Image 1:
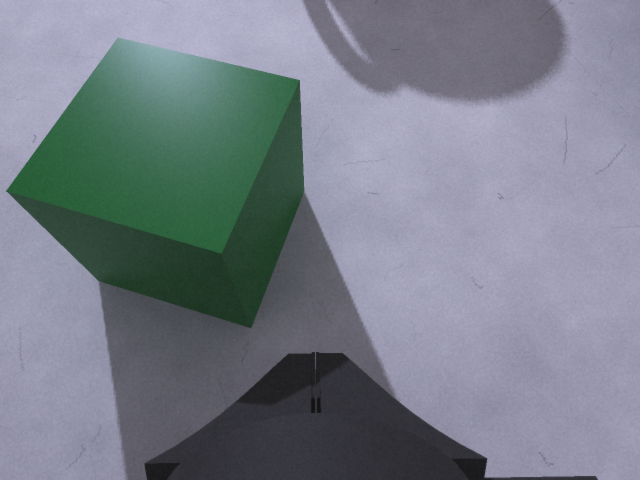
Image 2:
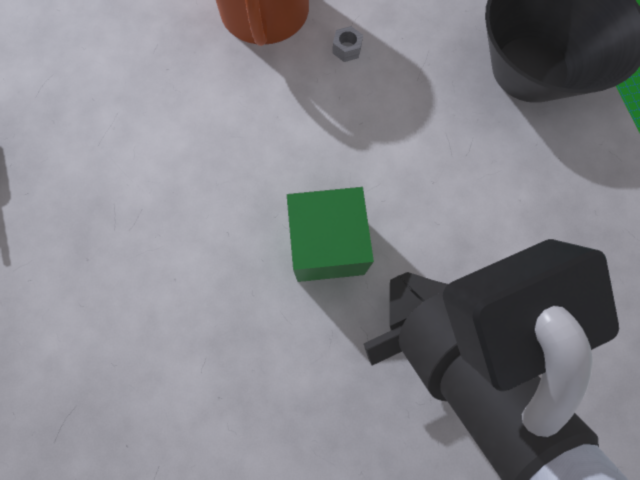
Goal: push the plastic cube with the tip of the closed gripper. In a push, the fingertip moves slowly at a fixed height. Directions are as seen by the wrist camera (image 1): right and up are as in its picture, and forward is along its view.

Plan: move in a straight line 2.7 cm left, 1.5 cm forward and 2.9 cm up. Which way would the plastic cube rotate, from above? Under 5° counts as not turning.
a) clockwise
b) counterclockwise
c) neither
a

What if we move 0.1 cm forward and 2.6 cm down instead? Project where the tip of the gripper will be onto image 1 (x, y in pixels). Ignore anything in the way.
[315, 450]

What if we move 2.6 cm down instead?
[315, 454]
